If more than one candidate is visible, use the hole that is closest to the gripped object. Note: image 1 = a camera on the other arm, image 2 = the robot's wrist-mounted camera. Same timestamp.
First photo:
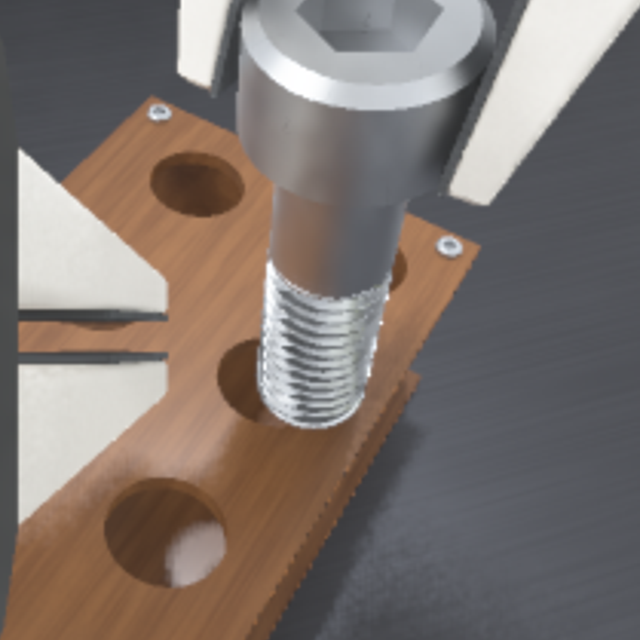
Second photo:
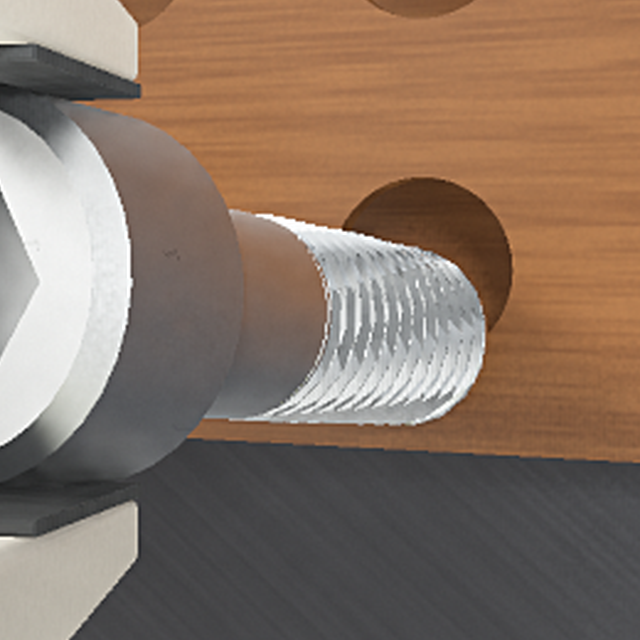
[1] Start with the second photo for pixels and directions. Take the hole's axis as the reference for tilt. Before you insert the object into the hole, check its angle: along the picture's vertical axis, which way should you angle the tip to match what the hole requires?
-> Up

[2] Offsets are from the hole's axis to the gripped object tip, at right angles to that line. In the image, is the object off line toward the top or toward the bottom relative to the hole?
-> Toward the bottom

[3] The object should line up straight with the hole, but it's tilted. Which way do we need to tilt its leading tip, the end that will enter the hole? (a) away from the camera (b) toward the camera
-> a

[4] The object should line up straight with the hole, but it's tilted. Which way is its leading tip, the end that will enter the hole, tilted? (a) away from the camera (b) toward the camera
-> b
